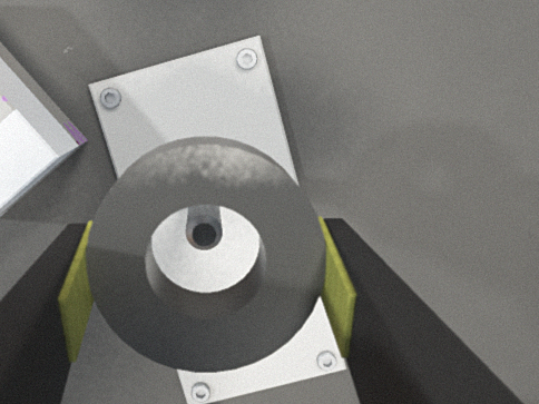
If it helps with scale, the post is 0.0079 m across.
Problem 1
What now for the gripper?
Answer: It's lined up and straight, so slide it straight on.
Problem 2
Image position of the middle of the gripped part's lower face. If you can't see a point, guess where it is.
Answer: (205, 241)
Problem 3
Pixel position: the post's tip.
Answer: (204, 234)
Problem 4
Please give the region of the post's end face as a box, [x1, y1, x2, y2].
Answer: [191, 223, 216, 246]
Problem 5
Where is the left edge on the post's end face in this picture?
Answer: (191, 234)
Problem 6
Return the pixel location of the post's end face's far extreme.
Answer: (204, 246)
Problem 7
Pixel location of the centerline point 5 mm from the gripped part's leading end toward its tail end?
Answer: (205, 252)
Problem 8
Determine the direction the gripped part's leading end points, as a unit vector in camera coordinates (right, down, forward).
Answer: [0.01, -0.16, 0.99]
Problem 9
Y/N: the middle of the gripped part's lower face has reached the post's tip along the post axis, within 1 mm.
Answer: no
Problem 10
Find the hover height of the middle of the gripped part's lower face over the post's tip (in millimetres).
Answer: 13 mm
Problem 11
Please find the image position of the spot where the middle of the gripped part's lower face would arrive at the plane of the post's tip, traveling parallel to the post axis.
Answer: (205, 219)
